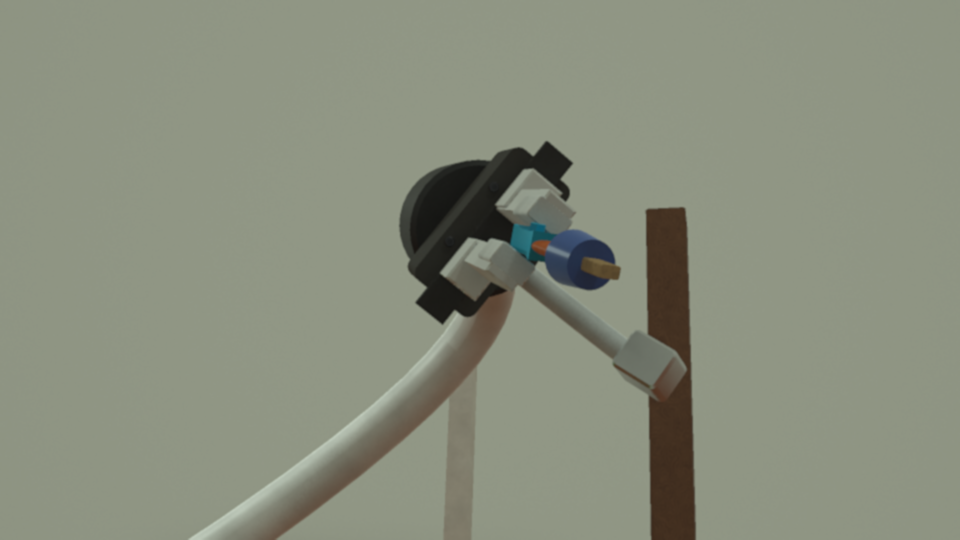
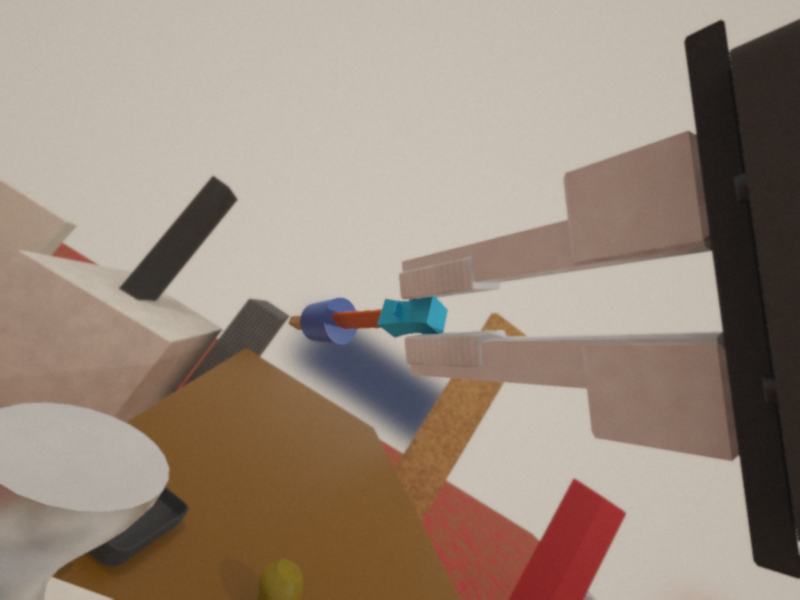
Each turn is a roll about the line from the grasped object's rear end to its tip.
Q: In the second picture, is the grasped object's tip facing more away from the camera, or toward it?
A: away
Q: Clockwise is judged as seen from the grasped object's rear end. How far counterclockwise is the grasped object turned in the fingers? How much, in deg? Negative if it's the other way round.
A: -29.8
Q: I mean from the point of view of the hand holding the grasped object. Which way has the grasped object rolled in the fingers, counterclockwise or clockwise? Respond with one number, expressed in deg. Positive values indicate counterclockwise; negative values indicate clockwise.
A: -29.8
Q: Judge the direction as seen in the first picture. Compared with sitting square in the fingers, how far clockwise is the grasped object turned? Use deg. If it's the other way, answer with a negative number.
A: -29.8
